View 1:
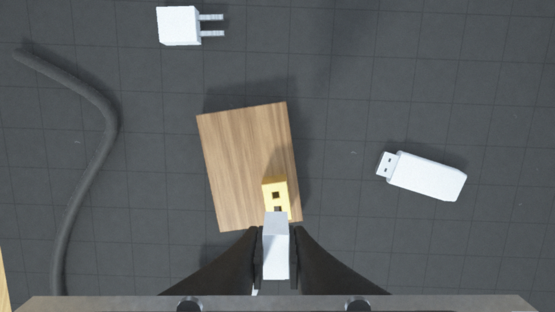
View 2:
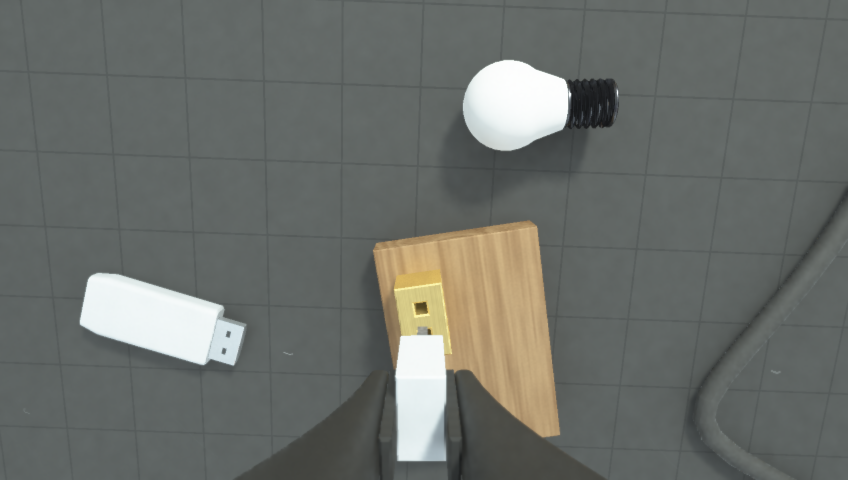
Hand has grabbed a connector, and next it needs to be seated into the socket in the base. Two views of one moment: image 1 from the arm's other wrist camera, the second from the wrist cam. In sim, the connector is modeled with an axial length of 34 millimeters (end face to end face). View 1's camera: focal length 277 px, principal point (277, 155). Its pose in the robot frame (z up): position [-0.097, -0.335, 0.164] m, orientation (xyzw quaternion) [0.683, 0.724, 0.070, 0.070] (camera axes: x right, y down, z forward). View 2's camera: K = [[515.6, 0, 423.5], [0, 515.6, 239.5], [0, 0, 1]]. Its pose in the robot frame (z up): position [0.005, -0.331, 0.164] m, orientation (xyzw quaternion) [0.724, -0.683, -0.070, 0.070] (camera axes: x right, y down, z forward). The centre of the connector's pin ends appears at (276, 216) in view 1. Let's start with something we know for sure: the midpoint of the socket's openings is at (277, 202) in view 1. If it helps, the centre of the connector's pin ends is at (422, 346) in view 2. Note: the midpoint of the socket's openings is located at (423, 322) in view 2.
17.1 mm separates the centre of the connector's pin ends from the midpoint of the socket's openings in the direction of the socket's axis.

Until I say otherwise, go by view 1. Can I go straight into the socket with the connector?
No. Turn the connector 8.2 degrees counterclockwise, as seen from its tail end. Then guide it straight in.
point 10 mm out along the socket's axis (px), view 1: (276, 210)
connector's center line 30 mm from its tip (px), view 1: (276, 251)
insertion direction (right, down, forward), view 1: [0.01, -0.20, 0.98]
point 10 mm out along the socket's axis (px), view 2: (422, 336)
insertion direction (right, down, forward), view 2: [0.01, -0.20, 0.98]
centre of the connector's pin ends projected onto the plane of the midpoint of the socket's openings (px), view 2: (423, 321)
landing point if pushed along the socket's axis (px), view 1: (277, 203)
